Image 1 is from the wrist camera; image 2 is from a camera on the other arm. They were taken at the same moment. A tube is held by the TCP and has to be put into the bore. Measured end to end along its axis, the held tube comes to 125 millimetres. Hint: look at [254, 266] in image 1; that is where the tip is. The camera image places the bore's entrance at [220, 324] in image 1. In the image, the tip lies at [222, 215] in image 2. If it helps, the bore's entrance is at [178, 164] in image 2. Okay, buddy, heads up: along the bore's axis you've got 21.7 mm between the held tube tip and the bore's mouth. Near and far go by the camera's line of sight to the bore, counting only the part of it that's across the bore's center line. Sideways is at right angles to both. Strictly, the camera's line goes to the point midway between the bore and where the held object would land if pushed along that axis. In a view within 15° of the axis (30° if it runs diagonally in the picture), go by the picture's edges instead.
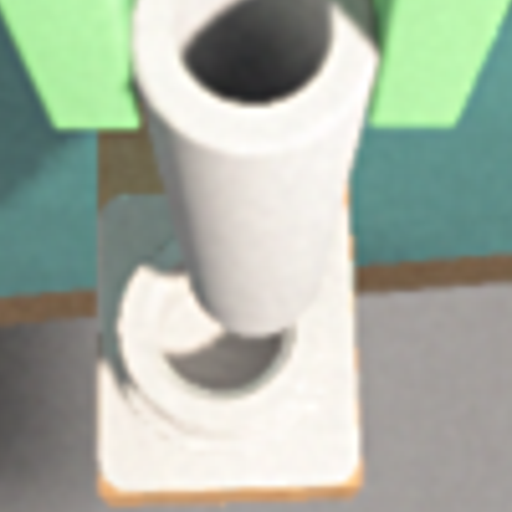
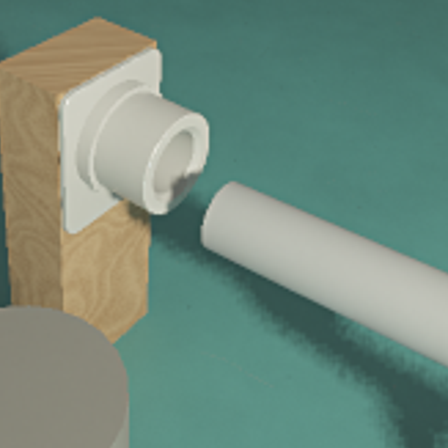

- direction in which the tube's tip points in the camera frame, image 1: [0.00, 0.21, 0.98]
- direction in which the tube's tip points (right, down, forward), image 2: [-0.81, -0.28, 0.51]
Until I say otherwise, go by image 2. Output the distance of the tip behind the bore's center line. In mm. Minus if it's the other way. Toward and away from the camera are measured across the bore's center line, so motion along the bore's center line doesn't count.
-1
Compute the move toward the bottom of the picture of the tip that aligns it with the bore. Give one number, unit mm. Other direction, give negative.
-8
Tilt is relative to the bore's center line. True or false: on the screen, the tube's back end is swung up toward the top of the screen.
True
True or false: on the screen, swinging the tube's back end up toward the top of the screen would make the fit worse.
True
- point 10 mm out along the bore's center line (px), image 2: [204, 177]
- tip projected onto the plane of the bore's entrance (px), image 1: [255, 294]
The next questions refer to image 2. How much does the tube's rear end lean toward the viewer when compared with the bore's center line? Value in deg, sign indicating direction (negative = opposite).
2.2
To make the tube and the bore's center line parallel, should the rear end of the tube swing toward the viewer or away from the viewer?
away
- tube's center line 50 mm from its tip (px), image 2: [376, 286]
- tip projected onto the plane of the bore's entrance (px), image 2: [166, 186]
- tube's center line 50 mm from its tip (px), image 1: [254, 203]
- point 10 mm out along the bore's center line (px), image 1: [219, 313]
